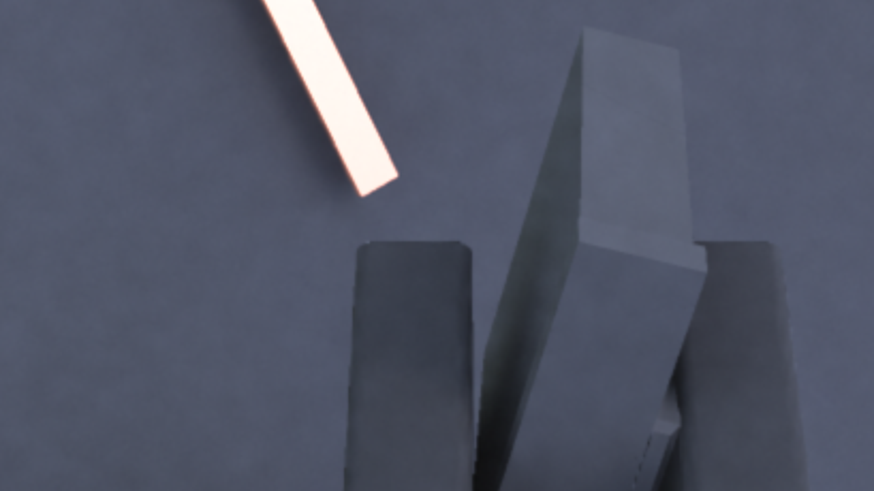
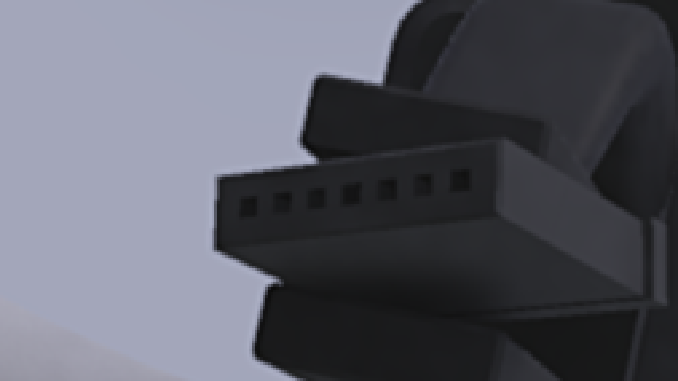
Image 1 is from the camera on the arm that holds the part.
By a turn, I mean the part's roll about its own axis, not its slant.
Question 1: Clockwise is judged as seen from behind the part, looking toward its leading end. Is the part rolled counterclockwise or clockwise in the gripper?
Clockwise
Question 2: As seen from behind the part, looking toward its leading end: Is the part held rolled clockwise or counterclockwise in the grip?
Clockwise
